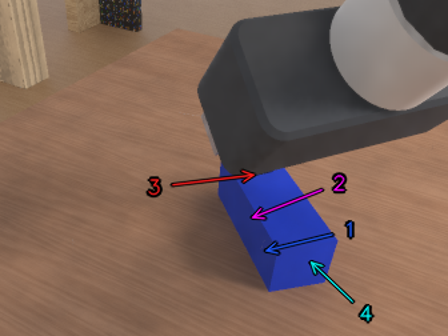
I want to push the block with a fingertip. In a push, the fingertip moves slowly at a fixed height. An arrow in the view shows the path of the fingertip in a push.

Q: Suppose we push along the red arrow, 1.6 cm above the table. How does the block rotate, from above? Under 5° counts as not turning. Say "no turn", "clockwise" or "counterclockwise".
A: clockwise
